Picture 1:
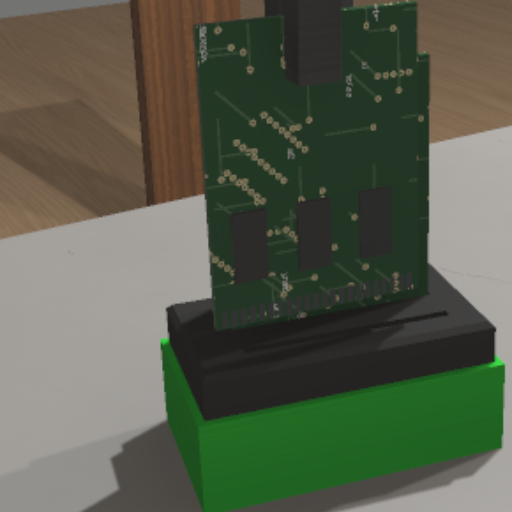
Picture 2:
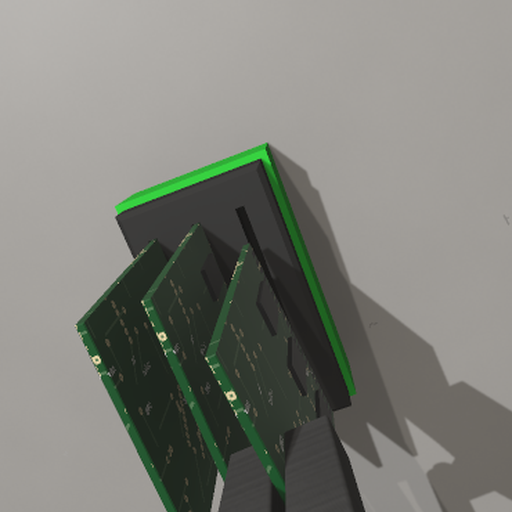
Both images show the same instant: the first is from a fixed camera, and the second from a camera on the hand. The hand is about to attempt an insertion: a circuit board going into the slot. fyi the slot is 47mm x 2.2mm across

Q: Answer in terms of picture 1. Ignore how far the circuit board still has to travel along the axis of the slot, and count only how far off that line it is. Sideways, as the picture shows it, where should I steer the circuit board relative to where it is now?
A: Further right
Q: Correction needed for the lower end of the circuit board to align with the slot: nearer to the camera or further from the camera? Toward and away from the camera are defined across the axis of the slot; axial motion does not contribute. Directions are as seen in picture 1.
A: further
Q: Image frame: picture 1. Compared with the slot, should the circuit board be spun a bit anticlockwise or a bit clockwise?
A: clockwise
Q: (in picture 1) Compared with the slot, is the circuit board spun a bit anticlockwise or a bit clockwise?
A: anticlockwise
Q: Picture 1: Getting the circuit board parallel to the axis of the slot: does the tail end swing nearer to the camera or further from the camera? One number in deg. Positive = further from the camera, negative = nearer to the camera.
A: -1
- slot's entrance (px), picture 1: (348, 331)
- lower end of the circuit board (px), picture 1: (319, 307)
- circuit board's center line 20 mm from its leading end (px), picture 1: (316, 219)
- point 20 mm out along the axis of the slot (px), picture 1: (347, 246)
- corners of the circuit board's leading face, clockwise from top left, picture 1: (216, 328), (413, 285), (416, 288), (218, 331)
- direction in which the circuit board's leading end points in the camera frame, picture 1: [0.02, 0.94, 0.33]
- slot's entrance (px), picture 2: (275, 297)
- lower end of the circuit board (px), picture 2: (289, 332)
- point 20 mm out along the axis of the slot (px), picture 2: (273, 326)
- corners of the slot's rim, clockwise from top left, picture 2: (234, 208), (243, 205), (312, 379), (303, 382)
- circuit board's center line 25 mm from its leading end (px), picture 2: (288, 378)
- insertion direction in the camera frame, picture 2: [0.01, -0.29, 0.96]
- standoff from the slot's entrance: 8 mm
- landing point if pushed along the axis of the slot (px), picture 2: (289, 321)
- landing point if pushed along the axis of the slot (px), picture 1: (320, 339)
